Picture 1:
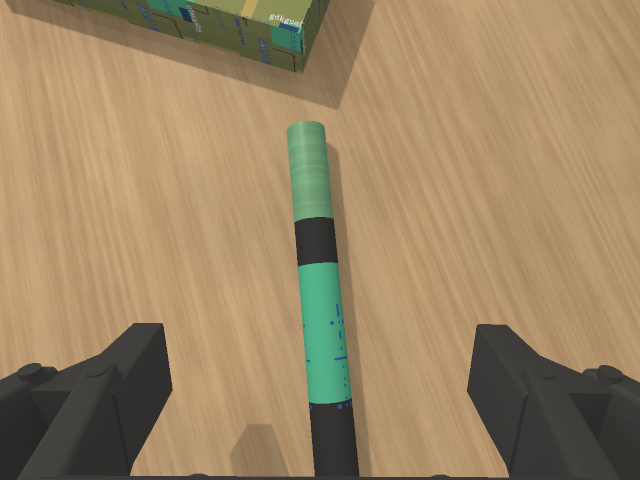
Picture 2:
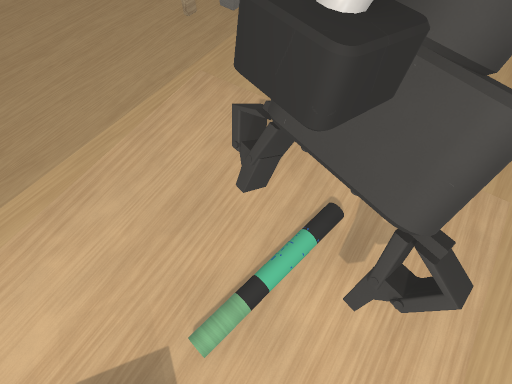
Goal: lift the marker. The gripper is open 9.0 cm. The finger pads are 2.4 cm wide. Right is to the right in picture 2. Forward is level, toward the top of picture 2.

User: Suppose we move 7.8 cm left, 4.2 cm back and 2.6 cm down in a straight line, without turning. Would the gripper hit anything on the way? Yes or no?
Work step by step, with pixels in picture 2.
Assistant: Path of the gripper's tip: [299, 235] to [178, 313]
Height above the table: 4.2 cm to 1.5 cm
Nothing is in the way.
Answer: No
